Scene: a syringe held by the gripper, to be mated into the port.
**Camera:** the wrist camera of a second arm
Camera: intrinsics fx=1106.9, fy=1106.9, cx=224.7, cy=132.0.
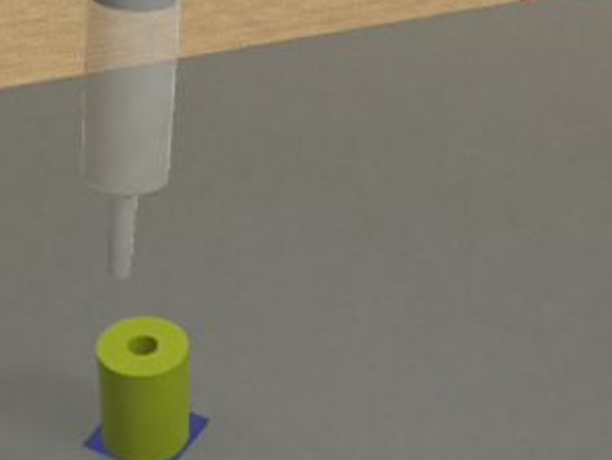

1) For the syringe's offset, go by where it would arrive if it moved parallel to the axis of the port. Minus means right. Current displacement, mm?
3 mm
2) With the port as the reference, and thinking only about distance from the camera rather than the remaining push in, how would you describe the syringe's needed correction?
Further from the camera
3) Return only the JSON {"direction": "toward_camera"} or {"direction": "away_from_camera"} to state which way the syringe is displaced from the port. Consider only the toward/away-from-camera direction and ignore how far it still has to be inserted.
{"direction": "toward_camera"}
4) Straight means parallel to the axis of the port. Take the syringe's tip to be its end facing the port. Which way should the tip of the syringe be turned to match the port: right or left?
Right
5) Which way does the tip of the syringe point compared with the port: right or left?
Left
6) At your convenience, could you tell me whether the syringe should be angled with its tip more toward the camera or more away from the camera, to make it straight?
Away
